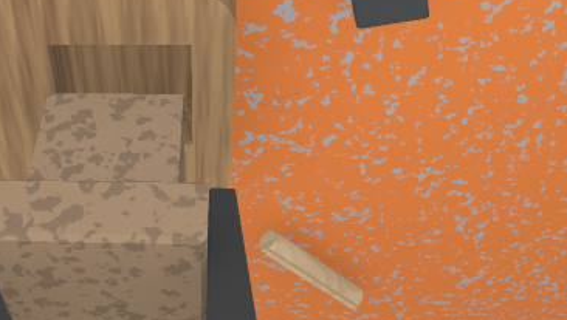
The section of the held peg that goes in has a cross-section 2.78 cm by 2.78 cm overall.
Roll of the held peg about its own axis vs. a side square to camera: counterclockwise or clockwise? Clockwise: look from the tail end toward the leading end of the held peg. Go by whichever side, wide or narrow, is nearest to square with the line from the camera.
Counterclockwise
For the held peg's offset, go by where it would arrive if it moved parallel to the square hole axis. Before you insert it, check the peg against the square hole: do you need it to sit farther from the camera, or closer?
Farther
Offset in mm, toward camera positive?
2 mm
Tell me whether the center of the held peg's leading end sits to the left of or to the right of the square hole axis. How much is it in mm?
Right, 1 mm
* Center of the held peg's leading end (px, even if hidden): (120, 136)
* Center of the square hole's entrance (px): (123, 97)
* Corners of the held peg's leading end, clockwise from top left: (55, 94), (177, 94), (180, 175), (71, 174)
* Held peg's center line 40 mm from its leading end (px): (101, 294)
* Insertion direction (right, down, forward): [0.02, -0.80, 0.60]
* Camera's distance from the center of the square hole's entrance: 17.2 cm
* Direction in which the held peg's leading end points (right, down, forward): [0.02, -0.79, 0.61]
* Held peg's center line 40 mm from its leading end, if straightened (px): (101, 294)
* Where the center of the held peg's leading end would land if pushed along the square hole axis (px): (126, 91)
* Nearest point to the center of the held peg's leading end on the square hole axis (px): (117, 142)
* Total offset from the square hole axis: 2 mm
